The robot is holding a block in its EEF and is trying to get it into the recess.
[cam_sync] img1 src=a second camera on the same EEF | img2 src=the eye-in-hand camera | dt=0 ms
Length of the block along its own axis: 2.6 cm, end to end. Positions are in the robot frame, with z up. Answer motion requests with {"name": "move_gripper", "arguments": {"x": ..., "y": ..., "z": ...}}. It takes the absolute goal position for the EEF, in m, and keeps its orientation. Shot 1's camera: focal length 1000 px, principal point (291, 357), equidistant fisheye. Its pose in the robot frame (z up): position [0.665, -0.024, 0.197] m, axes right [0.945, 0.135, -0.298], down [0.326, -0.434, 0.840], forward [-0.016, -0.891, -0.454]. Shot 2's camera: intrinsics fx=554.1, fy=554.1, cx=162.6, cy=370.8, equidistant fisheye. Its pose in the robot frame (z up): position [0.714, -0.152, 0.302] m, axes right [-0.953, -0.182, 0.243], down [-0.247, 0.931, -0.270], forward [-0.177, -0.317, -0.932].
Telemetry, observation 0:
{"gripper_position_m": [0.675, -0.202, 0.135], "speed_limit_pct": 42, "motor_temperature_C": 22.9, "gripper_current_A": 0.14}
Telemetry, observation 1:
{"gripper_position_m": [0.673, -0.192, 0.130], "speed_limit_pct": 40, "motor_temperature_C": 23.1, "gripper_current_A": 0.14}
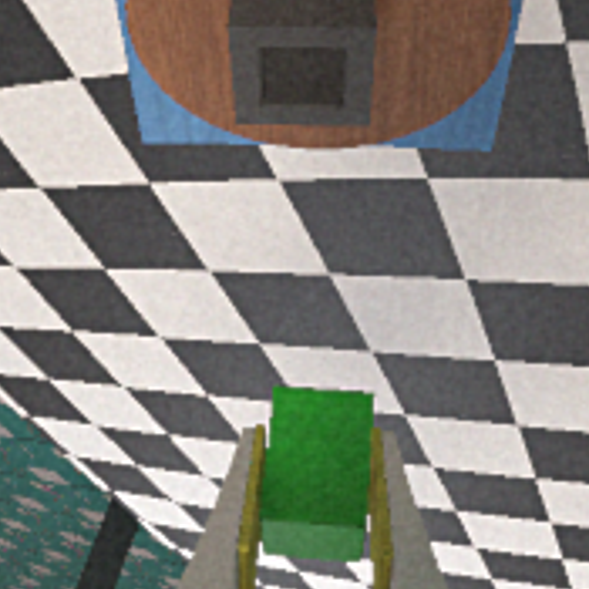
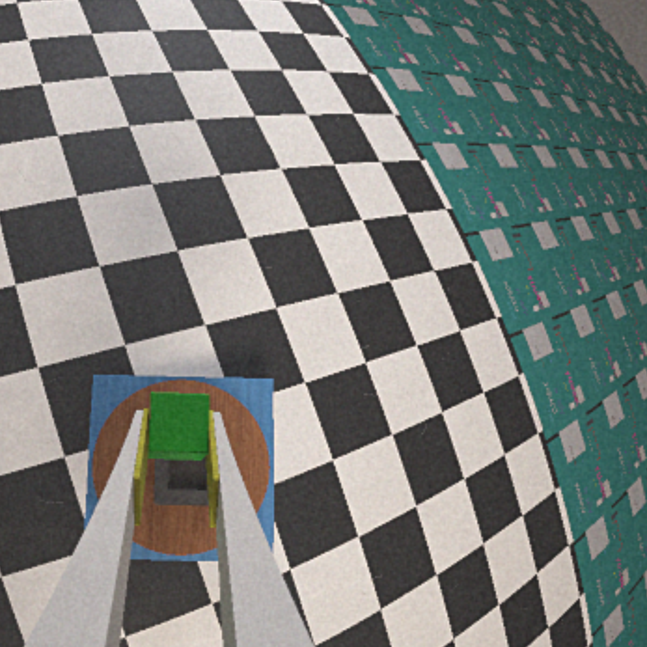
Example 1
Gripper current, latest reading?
0.14 A
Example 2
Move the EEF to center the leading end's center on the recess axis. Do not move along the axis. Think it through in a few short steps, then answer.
Now at [0.673, -0.192, 0.130]
Move by [-0.007, 0.003, 0.002]
x: 0.673 - 0.007 = 0.666
y: -0.192 + 0.003 = -0.189
z: 0.130 + 0.002 = 0.132
Answer: {"name": "move_gripper", "arguments": {"x": 0.666, "y": -0.189, "z": 0.132}}
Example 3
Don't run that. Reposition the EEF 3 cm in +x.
{"name": "move_gripper", "arguments": {"x": 0.703, "y": -0.192, "z": 0.130}}
